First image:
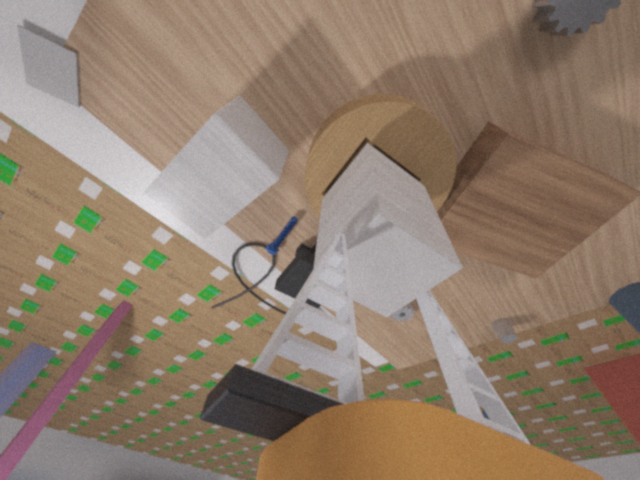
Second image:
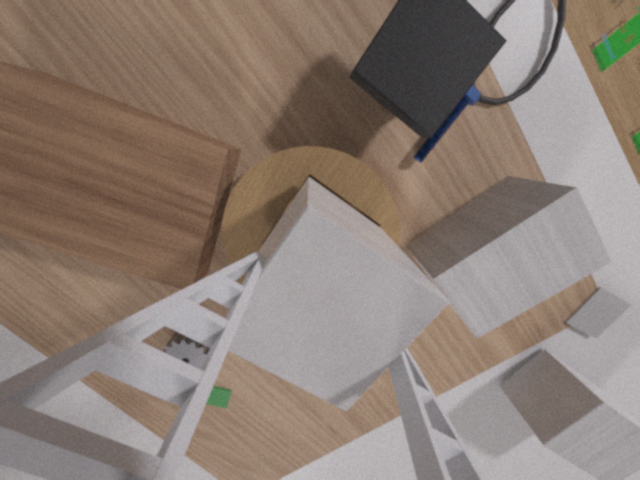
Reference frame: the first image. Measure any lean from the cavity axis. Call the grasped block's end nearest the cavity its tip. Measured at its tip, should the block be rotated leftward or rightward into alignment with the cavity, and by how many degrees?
Leftward, 2°
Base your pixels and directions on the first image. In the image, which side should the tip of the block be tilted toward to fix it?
Left
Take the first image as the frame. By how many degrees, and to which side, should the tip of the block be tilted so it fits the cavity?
2° to the left
